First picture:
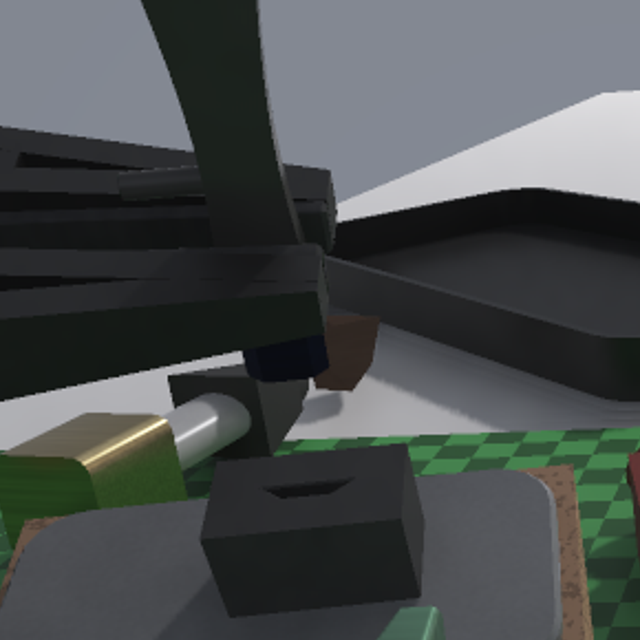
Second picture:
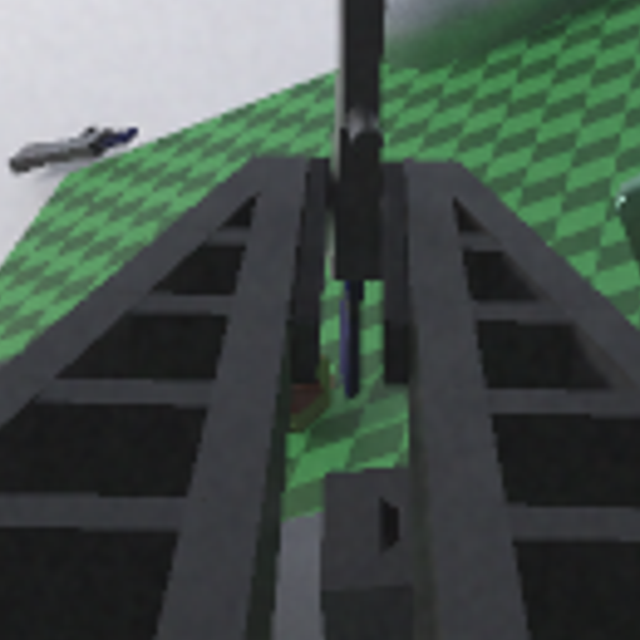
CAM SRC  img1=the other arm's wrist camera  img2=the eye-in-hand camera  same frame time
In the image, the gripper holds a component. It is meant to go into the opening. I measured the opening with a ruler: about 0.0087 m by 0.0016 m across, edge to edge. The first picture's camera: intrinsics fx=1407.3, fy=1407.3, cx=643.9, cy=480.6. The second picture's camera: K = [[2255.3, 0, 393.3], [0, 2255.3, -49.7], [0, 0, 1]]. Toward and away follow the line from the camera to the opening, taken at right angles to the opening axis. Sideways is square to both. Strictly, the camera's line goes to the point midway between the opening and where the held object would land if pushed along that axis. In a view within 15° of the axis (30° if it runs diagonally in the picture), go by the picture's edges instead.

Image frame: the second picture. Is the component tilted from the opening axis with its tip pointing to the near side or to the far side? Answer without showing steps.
near side

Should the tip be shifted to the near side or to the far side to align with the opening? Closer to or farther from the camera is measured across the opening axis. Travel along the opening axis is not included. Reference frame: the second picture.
near side

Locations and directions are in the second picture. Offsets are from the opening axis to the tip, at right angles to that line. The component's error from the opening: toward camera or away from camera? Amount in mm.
Away from camera, 1 mm.
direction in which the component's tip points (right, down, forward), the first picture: [-0.02, 0.67, 0.74]
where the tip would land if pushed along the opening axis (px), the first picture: (317, 472)
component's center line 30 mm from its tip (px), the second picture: (360, 11)
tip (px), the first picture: (289, 376)

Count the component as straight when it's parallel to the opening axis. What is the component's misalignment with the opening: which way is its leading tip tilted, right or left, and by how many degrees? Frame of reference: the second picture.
Left, 6 degrees
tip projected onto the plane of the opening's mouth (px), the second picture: (363, 519)
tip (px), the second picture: (350, 383)
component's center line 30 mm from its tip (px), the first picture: (224, 92)
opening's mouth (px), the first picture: (306, 489)
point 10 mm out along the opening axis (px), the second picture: (381, 408)
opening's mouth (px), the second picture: (391, 523)
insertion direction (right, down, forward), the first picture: [0.06, 0.74, 0.66]
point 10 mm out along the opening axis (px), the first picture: (282, 409)
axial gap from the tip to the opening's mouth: 12 mm
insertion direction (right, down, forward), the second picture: [0.08, 0.96, 0.25]

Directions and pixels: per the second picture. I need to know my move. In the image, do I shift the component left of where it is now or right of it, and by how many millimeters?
Right of it, 2 mm

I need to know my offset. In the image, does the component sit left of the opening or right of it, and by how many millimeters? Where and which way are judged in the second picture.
Left of it, 2 mm

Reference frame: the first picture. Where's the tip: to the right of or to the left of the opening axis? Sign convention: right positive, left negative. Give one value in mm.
1

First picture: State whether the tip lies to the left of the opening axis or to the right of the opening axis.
right

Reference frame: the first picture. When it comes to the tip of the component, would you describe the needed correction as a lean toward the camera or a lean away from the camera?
Toward

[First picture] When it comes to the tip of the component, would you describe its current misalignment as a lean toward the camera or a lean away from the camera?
Away
